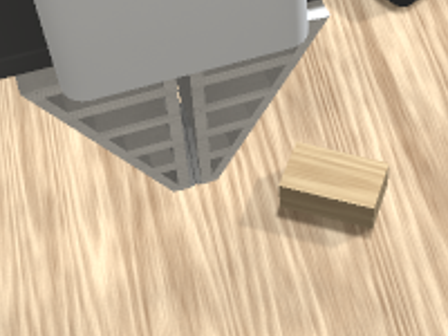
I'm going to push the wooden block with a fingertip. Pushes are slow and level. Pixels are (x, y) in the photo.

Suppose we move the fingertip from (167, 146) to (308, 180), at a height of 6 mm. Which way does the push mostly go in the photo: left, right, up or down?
right

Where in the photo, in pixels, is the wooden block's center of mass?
(334, 185)

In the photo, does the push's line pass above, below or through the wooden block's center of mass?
Through it

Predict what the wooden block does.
It slides along with almost no turn.
